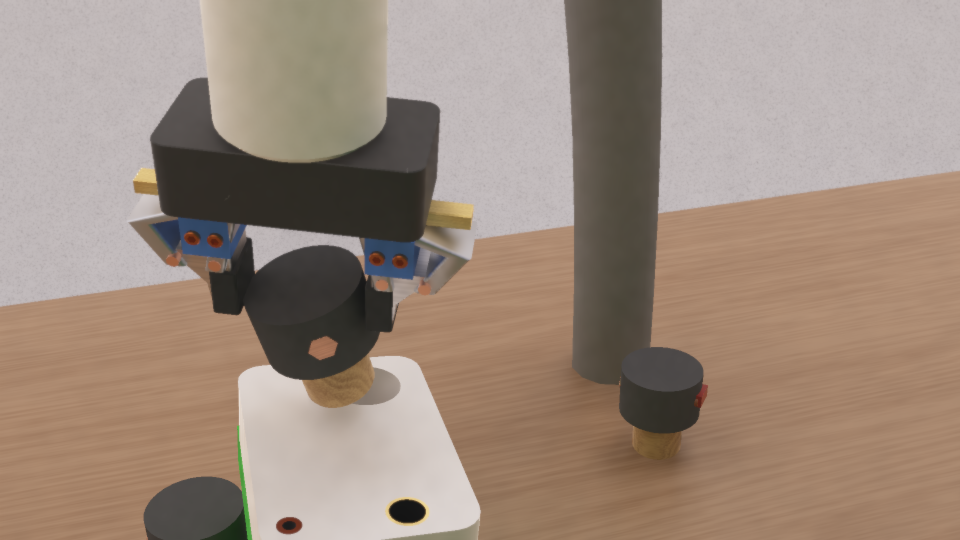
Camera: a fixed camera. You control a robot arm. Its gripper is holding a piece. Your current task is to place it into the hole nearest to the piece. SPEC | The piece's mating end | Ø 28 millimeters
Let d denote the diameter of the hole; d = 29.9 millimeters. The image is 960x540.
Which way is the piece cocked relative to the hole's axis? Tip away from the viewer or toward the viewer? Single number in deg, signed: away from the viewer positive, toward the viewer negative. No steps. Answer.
12

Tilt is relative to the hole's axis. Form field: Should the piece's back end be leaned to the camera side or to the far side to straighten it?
The back end should be leaned 12° to the far side.

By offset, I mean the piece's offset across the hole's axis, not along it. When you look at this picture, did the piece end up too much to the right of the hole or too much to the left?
left

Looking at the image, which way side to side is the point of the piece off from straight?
Right

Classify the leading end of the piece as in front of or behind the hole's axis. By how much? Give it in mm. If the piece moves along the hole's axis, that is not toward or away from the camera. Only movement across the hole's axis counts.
In front, 16.5 mm

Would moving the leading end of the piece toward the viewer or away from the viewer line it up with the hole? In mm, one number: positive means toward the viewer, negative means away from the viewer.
-16.5
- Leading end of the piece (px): [341, 383]
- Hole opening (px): [365, 385]
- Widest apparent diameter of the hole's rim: 71 px
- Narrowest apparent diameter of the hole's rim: 38 px
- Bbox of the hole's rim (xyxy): [329, 366, 400, 405]
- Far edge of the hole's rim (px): [365, 366]
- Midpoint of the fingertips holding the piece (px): [308, 303]
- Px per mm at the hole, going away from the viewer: 1.3
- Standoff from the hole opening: 11.3 mm
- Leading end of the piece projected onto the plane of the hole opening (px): [341, 406]
